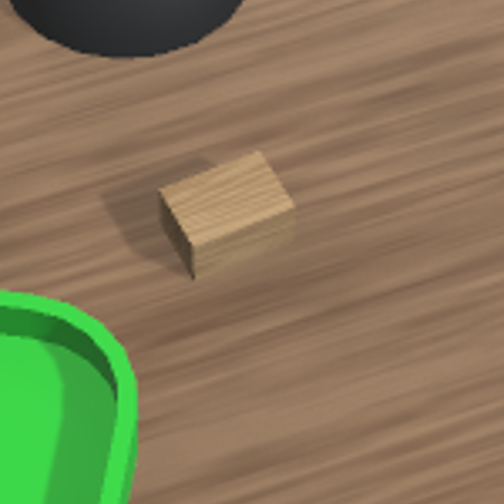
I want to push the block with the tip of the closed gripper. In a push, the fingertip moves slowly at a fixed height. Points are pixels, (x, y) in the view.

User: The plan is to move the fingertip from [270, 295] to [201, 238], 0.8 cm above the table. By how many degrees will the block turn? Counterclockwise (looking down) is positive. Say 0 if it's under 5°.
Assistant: -33
